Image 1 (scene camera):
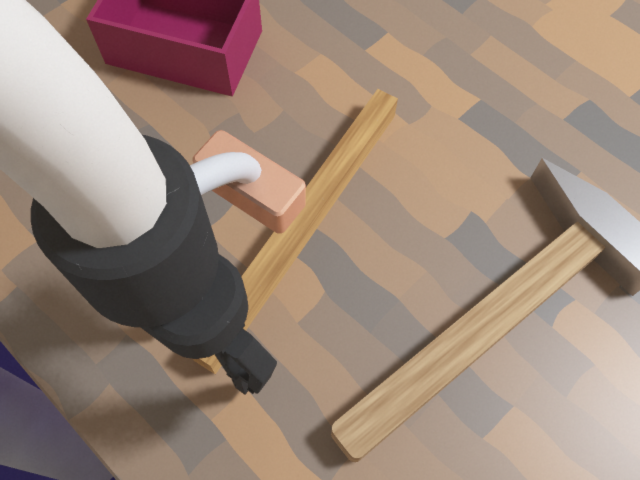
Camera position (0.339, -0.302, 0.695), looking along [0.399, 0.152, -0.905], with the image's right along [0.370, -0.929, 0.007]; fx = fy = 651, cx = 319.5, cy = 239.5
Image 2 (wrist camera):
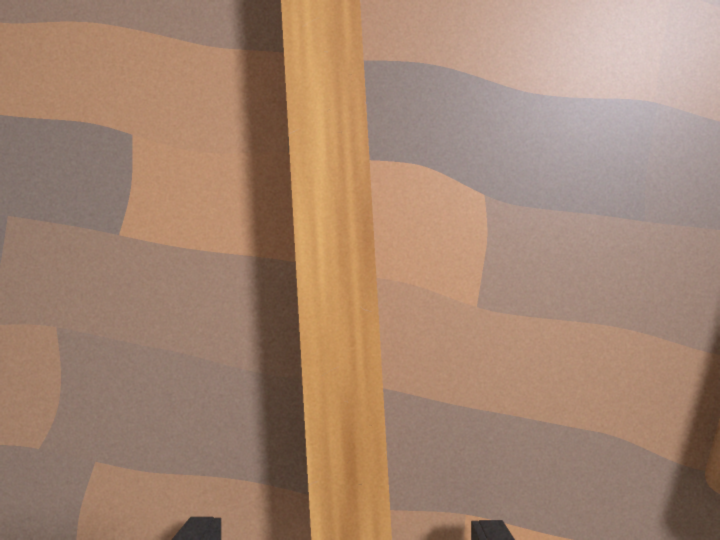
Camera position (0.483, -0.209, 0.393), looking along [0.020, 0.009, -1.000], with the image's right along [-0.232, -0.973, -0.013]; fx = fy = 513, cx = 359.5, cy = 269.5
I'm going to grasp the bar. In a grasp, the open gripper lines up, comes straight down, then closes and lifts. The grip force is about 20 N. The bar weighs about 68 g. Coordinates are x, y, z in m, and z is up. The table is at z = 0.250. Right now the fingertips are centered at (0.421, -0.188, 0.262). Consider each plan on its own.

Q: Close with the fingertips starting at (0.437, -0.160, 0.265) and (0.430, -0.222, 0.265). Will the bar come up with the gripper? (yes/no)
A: yes

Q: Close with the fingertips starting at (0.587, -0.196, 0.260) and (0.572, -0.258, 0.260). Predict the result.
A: It's held firmly, and lifts cleanly.

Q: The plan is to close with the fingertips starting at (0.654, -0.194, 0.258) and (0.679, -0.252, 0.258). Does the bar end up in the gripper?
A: No.

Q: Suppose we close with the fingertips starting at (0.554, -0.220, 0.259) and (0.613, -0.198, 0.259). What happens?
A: A finger hits the bar on the way in.

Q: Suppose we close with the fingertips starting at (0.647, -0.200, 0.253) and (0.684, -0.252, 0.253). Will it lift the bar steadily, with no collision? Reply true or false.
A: false

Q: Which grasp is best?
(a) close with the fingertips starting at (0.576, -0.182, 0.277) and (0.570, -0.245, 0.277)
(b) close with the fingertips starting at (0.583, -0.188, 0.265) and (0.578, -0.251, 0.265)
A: (b)

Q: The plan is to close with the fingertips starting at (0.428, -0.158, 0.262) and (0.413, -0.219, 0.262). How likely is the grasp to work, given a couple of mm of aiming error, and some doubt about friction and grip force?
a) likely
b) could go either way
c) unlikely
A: a

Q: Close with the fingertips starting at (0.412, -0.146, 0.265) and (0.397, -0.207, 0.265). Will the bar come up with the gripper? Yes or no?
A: No

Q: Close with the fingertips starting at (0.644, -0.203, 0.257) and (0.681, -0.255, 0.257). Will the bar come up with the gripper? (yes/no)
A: no

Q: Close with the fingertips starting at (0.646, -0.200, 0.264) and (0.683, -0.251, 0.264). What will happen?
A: A finger catches its edge, and pushes it aside.
